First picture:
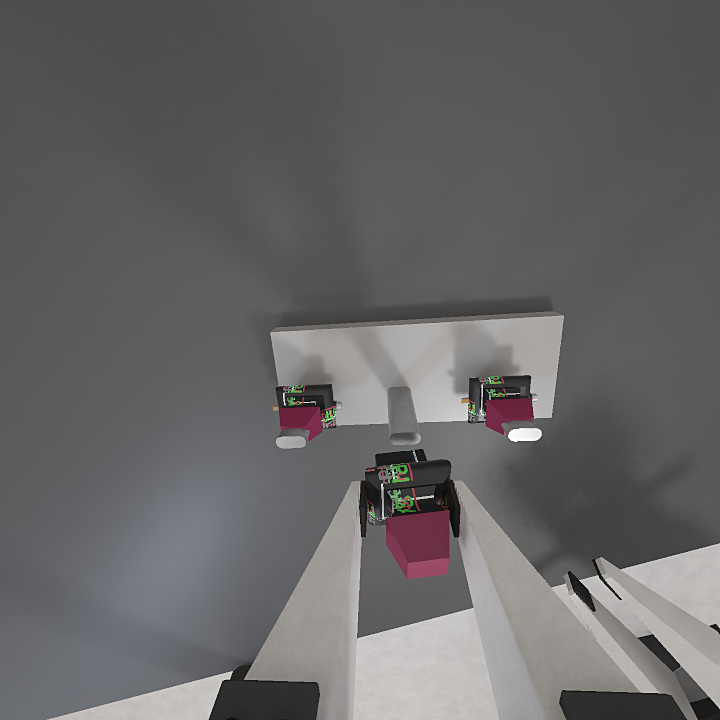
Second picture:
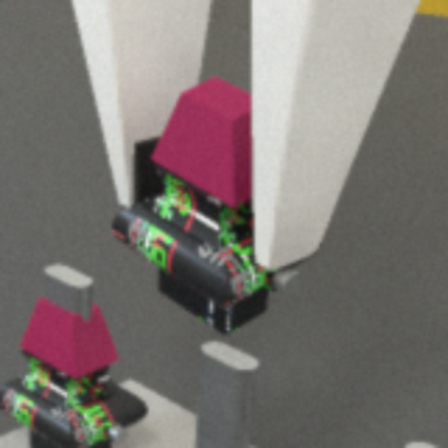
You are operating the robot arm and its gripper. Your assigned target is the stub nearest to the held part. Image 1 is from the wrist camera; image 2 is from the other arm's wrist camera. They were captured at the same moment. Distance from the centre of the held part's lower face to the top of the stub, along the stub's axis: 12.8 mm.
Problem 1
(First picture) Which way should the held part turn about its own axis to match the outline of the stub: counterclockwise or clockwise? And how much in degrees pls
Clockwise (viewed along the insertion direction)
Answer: Counterclockwise, 1°
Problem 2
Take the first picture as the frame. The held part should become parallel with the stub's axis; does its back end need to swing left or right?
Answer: Left
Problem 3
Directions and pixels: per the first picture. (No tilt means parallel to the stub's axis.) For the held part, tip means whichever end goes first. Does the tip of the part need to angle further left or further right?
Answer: Further right
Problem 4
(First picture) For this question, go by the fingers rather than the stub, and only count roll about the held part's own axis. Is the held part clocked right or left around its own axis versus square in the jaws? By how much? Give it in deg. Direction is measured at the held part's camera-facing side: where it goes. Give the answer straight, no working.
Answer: Right, 1°
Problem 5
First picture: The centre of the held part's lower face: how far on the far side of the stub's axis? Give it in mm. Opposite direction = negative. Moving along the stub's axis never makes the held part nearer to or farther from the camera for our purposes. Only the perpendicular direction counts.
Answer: 3.1
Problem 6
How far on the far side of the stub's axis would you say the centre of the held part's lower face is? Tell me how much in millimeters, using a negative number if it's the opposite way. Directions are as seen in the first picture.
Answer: 3.1
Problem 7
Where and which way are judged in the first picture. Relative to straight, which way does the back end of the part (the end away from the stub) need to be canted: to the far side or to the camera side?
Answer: Camera side
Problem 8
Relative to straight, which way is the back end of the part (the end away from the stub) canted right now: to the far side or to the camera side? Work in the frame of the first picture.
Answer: Far side
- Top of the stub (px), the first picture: (404, 438)
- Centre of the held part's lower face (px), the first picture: (399, 461)
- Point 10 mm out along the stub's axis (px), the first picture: (406, 451)
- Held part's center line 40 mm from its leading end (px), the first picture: (423, 551)
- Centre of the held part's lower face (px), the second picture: (211, 300)
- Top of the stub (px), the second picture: (229, 355)
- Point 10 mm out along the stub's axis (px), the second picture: (233, 313)
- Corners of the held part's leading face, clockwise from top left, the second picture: (156, 290), (198, 266), (268, 310), (225, 337)
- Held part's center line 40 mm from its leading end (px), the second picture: (222, 126)
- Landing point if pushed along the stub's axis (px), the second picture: (207, 354)
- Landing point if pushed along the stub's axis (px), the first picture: (397, 445)
